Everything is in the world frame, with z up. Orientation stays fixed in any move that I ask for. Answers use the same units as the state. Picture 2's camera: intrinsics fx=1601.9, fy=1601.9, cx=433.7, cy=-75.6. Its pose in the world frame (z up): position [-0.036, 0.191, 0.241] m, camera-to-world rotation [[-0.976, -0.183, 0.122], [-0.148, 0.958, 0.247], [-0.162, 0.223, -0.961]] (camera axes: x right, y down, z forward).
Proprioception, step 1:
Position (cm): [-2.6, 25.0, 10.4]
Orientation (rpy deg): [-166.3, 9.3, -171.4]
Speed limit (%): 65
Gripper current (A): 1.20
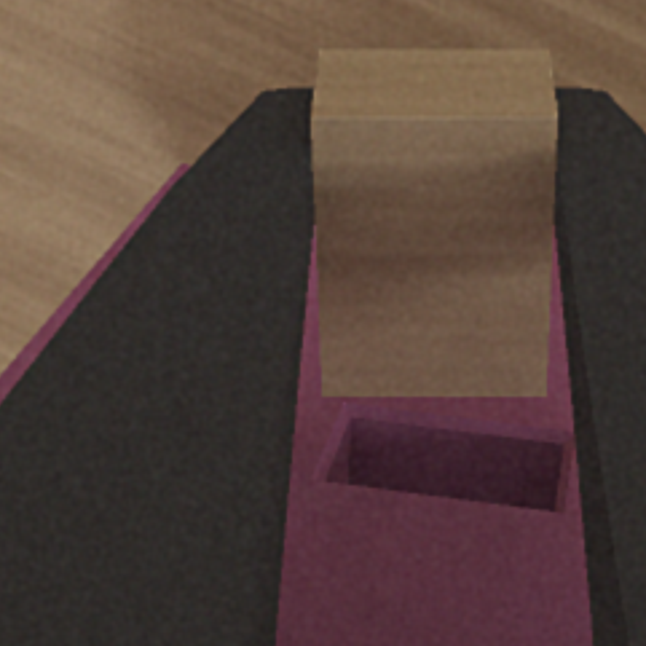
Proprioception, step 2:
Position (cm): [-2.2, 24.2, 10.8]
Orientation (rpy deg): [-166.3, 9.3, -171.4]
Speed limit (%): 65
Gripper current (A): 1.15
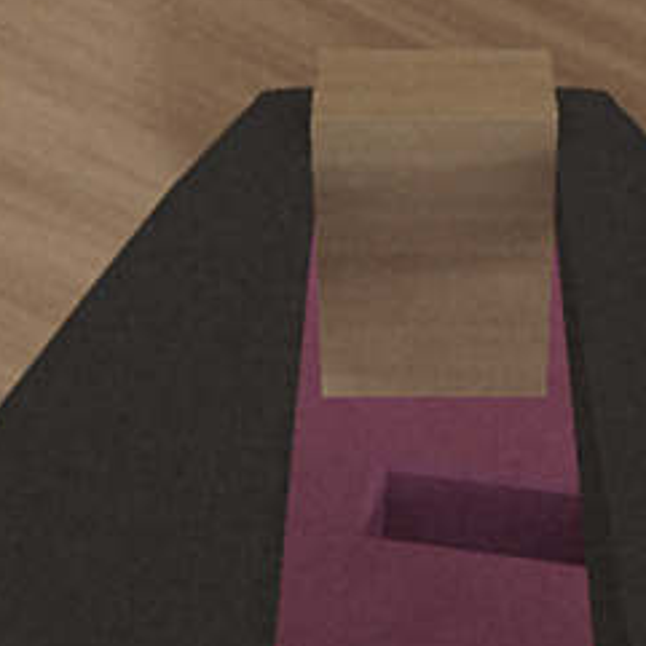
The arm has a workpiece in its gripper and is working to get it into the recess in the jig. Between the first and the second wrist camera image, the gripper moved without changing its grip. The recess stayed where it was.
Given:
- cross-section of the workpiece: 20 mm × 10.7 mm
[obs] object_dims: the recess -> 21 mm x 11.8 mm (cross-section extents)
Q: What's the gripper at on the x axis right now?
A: -2.2
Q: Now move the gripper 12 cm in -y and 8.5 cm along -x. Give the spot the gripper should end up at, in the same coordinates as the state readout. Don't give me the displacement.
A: [-10.7, 12.2, 10.8]
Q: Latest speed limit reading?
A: 65%
